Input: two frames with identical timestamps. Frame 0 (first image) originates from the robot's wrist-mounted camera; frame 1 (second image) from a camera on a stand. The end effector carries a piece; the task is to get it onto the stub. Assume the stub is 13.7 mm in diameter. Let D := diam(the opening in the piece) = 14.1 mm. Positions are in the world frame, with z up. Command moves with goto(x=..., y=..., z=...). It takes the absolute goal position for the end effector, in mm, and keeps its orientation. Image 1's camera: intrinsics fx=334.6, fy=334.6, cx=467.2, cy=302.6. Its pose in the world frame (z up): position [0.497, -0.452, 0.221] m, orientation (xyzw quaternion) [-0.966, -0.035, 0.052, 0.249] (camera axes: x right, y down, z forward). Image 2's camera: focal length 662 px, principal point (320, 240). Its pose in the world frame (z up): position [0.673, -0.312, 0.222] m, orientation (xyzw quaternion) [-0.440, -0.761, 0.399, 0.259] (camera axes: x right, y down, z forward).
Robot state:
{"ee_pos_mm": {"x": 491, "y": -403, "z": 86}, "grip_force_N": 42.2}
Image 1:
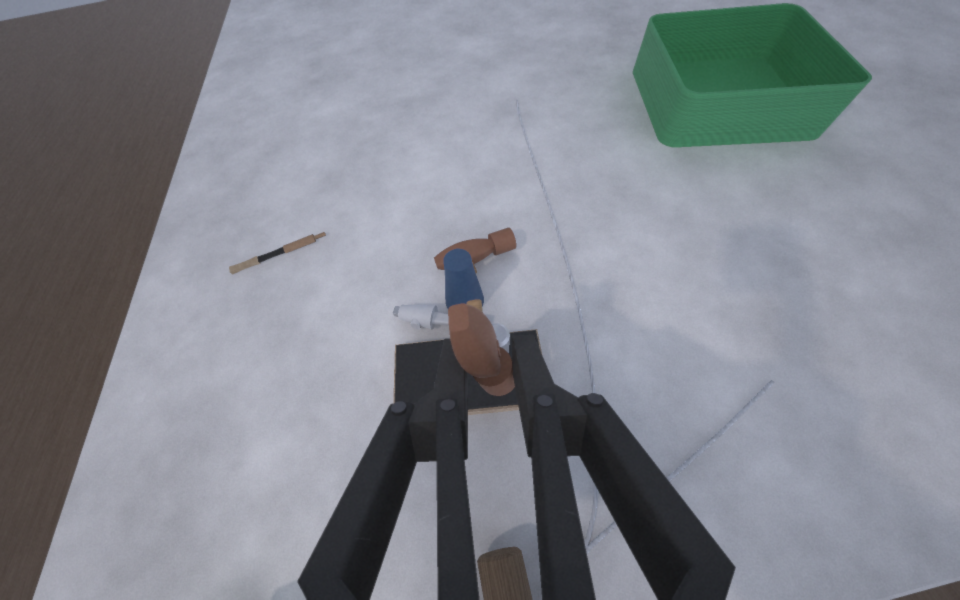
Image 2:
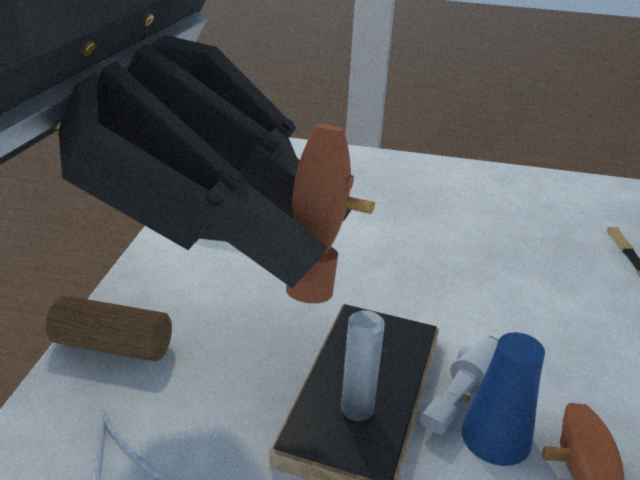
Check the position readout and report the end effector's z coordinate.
86
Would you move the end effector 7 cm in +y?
goto(x=491, y=-333, z=86)
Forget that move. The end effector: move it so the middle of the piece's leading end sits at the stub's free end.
goto(x=489, y=-379, z=81)
